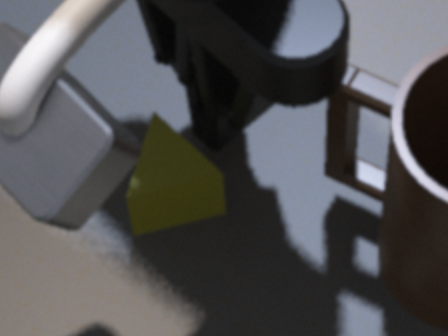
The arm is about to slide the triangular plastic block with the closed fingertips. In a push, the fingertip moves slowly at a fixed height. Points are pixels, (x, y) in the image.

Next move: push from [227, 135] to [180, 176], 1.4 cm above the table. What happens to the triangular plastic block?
It slides along with almost no turn.
